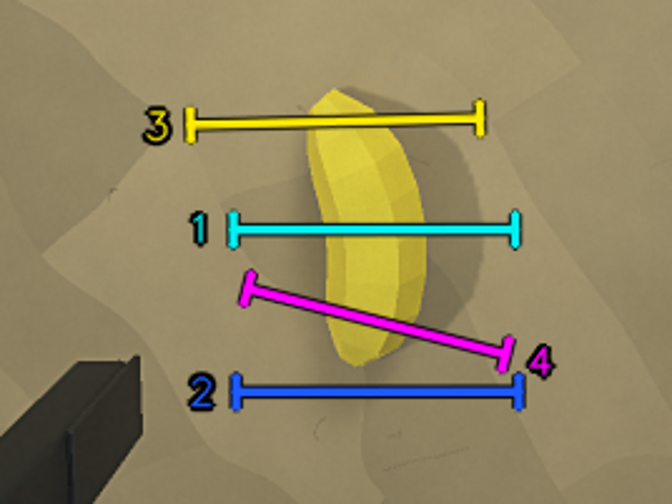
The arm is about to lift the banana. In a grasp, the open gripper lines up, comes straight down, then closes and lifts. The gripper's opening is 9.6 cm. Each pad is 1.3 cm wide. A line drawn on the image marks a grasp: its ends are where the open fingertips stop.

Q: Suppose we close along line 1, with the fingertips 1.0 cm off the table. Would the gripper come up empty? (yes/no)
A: no
